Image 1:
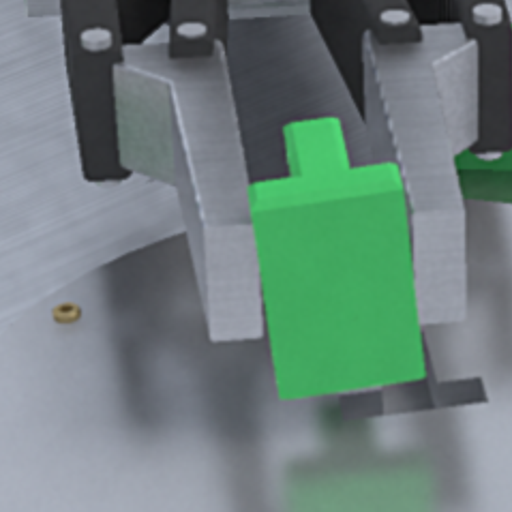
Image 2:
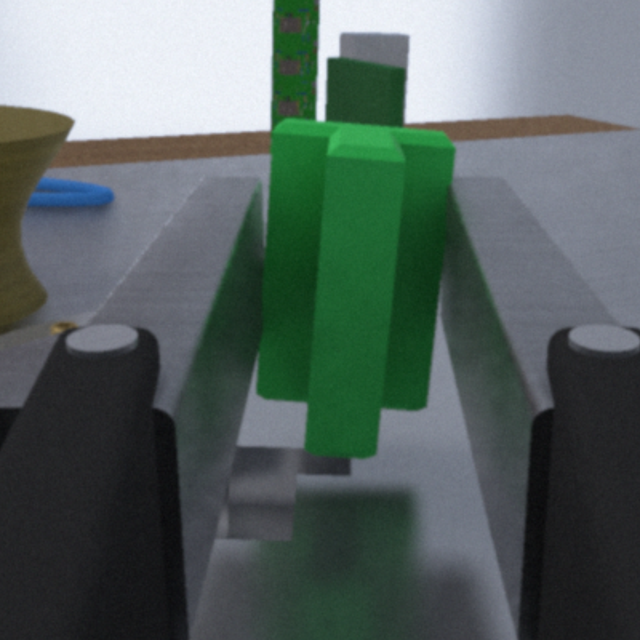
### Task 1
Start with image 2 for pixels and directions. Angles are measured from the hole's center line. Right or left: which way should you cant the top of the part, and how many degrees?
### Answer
Left, 3 degrees
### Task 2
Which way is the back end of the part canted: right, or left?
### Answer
It's canted right.
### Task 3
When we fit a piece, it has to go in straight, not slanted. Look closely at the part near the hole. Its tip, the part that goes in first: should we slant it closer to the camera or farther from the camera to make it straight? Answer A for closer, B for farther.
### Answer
B
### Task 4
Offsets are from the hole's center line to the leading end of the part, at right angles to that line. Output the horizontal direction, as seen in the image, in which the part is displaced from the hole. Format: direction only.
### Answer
right
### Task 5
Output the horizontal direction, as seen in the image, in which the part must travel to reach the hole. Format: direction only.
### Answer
left
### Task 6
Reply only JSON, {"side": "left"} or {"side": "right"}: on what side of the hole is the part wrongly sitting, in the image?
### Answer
{"side": "right"}
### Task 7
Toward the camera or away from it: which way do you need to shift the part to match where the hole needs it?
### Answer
Toward
